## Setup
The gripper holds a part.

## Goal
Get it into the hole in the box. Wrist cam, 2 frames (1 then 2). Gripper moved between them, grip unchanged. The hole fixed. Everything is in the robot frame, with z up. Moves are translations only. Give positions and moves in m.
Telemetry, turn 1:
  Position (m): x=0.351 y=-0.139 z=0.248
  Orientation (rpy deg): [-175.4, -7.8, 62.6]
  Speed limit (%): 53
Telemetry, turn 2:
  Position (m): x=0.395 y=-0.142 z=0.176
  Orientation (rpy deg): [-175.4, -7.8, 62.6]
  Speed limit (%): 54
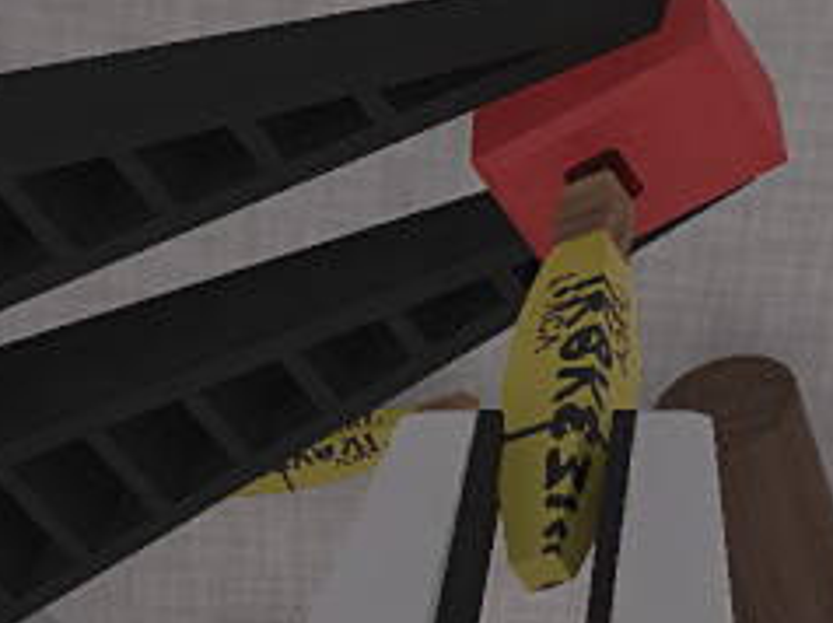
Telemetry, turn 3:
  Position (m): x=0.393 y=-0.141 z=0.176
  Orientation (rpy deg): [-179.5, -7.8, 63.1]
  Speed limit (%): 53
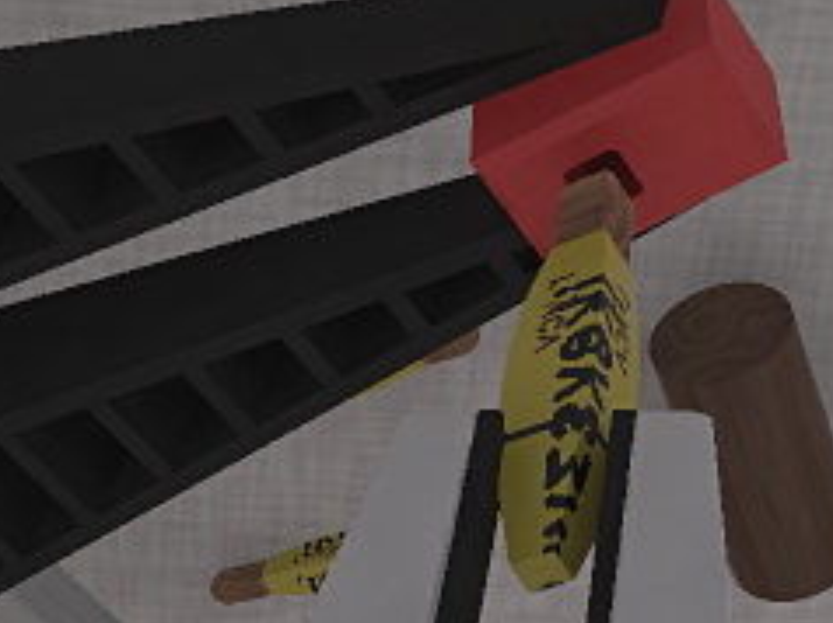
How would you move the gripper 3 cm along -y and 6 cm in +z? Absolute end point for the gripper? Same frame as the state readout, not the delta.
x=0.393 y=-0.171 z=0.236
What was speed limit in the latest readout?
53%
